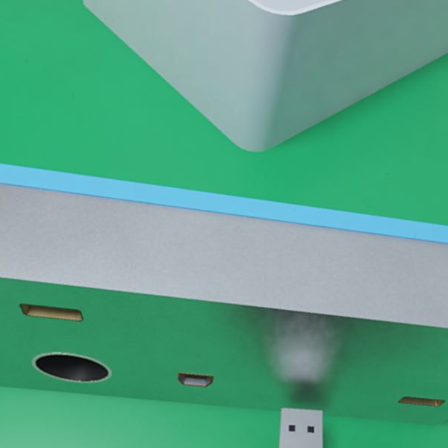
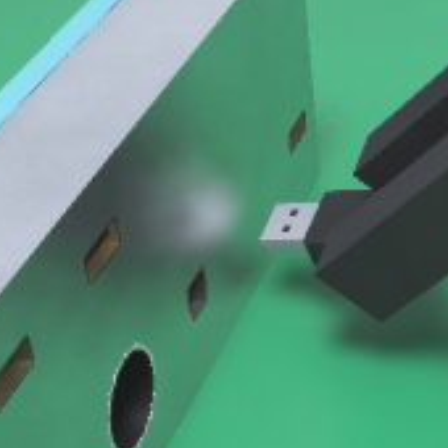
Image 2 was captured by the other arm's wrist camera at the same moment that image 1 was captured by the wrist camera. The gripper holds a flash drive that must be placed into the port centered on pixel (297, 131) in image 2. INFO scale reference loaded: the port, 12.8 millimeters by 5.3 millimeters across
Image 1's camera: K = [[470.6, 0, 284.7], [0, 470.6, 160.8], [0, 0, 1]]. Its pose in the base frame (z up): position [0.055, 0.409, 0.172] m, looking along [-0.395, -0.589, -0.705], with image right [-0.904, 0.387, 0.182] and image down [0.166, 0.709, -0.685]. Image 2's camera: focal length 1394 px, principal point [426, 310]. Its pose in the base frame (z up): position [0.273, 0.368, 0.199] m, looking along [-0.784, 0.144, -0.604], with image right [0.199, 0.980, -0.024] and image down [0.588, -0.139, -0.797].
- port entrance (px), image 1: [421, 401]
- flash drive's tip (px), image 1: [301, 412]
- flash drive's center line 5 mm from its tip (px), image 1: [301, 430]
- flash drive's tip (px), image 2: [270, 228]
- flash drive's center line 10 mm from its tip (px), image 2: [310, 227]
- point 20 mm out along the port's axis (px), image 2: [376, 139]
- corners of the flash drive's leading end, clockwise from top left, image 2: [276, 203], [282, 217], [265, 254], [258, 239]
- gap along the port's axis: 4.9 mm
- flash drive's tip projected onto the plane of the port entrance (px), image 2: [250, 226]
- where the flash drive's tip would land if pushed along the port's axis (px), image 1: [301, 395]

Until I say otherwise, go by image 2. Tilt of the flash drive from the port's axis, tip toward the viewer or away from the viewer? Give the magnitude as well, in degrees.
away, 9.2°

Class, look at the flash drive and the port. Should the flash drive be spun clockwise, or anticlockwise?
clockwise

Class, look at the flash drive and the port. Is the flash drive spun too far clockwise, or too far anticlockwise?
anticlockwise

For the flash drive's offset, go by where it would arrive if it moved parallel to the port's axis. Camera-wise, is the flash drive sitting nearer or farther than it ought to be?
nearer

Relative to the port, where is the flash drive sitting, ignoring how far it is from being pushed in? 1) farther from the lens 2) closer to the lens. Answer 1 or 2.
2

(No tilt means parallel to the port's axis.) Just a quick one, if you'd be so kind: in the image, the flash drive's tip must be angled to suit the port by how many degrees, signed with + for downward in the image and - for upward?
-7.0°

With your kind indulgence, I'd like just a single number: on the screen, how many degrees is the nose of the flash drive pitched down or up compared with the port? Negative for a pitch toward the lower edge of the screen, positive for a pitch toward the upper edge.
-7.0°
